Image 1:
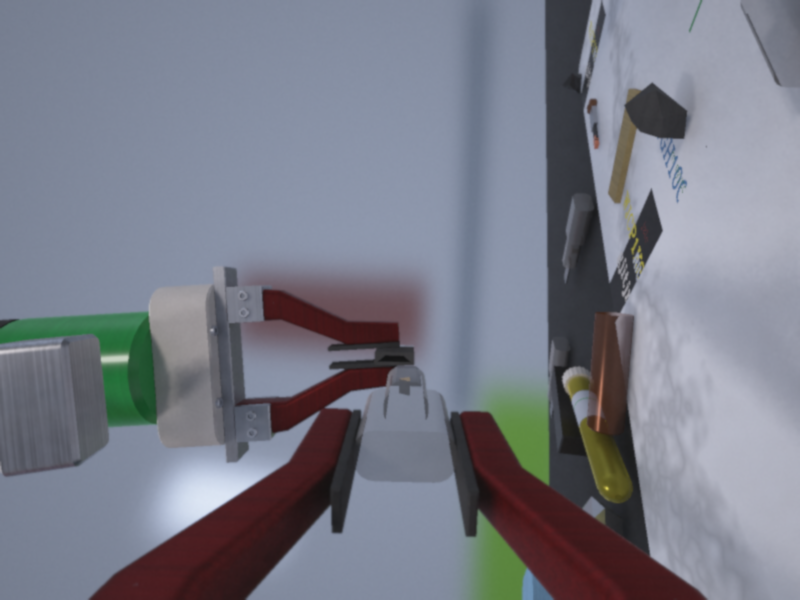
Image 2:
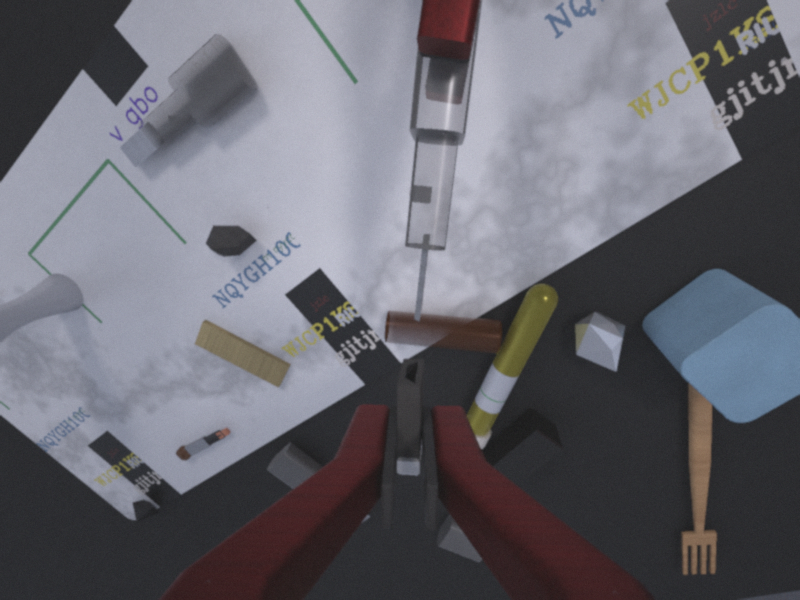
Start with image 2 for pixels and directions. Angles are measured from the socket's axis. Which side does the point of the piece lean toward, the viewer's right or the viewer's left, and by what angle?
The viewer's left, 6°
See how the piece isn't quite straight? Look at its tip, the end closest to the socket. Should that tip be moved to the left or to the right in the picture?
Right
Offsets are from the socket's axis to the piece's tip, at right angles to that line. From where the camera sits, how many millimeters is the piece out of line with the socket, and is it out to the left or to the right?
1.6 mm, to the right
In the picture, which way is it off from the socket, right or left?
right
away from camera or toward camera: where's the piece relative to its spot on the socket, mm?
away from camera, 5.6 mm
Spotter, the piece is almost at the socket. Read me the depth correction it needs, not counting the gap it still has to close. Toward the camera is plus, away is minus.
+5.6 mm
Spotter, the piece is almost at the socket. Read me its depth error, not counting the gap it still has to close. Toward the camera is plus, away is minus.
-5.6 mm
